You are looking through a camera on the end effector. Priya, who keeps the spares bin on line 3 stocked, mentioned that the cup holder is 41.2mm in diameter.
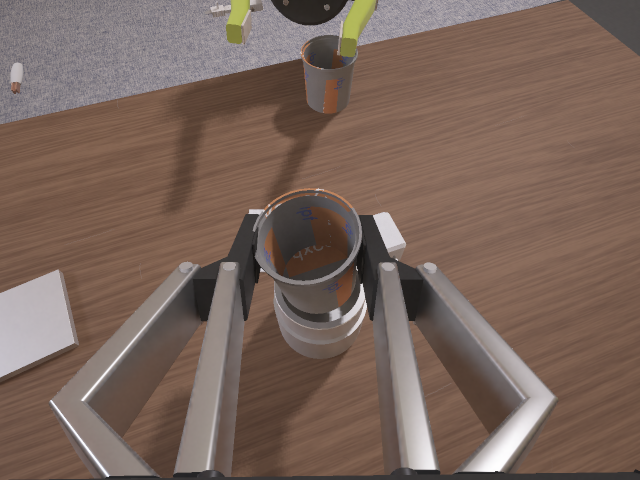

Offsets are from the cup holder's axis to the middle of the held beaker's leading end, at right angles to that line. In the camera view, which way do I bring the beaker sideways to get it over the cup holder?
To the right
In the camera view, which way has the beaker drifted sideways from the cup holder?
To the left
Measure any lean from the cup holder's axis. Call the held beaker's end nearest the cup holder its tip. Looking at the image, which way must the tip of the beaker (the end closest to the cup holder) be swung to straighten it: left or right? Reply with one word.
left
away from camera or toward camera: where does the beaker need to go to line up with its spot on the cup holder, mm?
toward camera, 2.5 mm
